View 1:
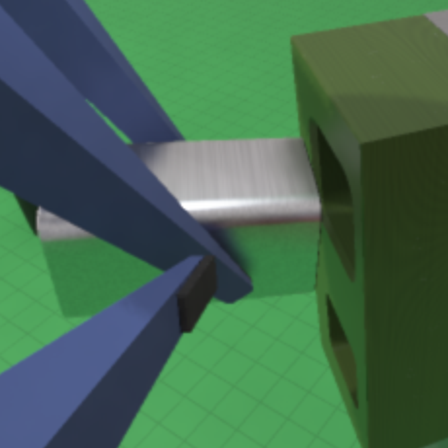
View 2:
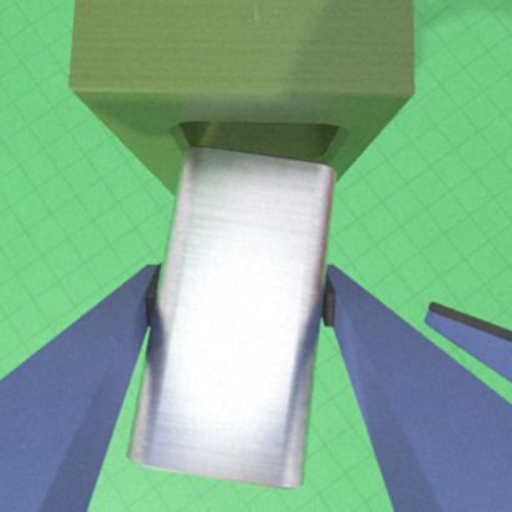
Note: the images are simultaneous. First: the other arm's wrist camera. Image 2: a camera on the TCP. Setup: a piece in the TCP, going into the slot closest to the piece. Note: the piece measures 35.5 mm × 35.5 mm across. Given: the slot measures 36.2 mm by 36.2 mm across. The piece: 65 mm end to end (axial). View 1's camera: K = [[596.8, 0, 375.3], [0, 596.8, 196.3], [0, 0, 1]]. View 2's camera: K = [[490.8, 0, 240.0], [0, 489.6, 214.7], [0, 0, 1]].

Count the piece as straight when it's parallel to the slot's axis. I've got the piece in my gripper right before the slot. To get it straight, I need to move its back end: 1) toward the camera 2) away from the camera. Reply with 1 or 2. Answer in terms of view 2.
2
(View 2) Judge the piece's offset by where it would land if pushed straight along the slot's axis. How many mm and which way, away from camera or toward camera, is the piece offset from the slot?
3.5 mm away from the camera.
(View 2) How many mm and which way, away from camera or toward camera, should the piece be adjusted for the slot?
3.5 mm toward the camera.
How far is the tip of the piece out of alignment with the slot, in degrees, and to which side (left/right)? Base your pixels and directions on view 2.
7 degrees, right
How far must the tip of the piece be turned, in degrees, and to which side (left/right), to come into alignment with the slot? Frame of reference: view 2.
7 degrees, left
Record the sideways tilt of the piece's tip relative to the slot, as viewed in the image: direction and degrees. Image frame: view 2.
Right, 7°
